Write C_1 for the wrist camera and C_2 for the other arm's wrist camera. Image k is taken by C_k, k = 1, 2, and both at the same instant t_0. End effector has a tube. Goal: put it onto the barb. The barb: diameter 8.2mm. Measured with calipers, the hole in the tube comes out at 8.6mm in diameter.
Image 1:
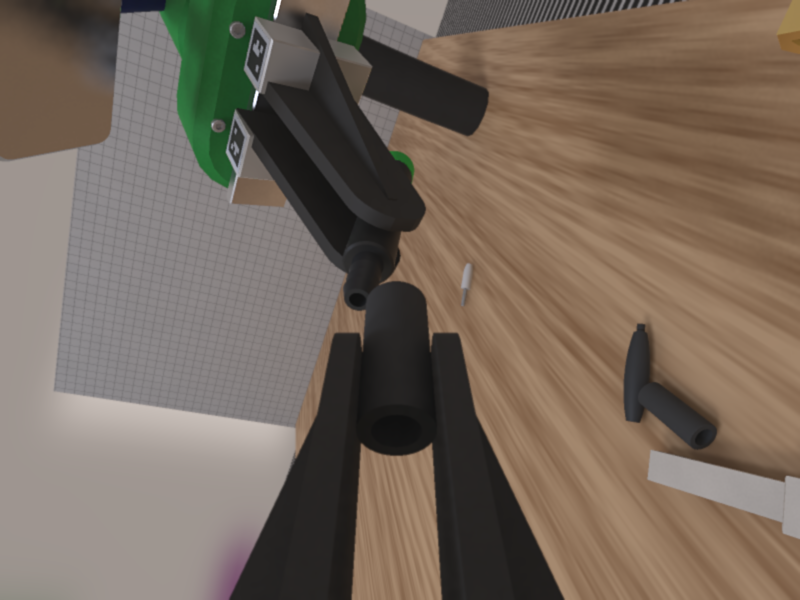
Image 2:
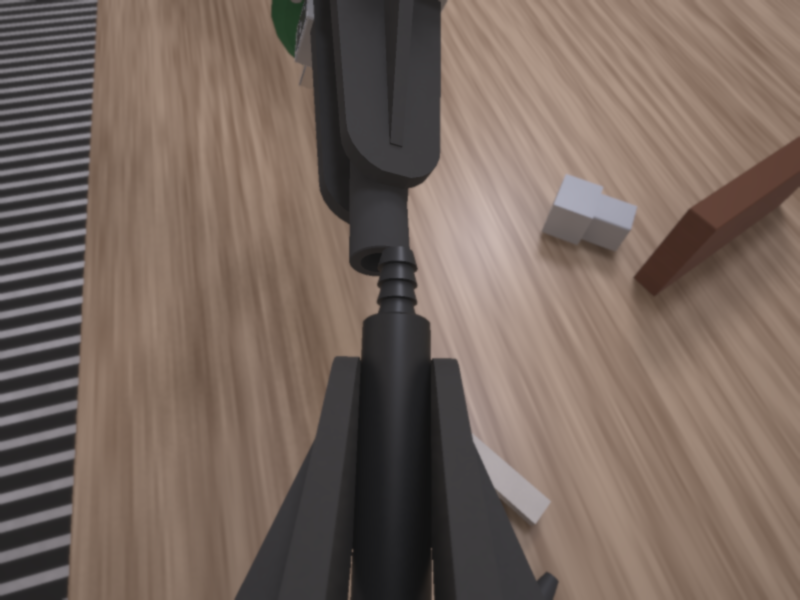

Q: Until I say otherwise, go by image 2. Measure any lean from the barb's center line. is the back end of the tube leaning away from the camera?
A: yes

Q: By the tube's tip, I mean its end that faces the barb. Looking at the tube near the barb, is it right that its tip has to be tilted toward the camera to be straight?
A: No

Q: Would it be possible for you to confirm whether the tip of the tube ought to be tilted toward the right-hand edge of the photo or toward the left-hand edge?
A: It ought to be tilted toward the left-hand edge.

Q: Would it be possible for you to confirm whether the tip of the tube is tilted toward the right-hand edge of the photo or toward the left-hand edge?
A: It is tilted toward the right-hand edge.

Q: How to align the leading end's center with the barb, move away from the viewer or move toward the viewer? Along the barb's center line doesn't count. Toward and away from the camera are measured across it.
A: Toward

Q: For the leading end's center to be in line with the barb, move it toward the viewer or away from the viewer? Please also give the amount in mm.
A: Toward, 8.3 mm

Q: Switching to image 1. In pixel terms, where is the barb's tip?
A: [357, 300]

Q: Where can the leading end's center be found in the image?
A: [396, 305]

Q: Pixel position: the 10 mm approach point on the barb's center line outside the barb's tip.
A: [349, 328]

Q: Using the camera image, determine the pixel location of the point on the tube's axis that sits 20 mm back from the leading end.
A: [396, 368]

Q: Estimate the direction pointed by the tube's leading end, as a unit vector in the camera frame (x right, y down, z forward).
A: [-0.01, -0.60, 0.80]

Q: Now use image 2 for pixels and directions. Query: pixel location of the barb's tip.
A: [397, 253]

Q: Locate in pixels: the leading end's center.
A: [379, 262]

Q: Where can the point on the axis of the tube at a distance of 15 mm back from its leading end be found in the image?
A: [378, 207]

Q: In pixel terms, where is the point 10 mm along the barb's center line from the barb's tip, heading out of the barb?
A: [398, 210]

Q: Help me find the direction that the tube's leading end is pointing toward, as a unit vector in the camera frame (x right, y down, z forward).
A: [0.04, 0.90, -0.43]

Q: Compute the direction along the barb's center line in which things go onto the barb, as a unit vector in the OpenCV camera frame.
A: [-0.02, 0.94, -0.34]

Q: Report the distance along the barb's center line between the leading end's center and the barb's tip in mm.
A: 1.4 mm

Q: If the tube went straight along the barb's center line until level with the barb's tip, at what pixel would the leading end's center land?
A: [379, 268]

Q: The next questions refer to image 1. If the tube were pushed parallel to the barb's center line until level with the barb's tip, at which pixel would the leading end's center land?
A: [397, 301]
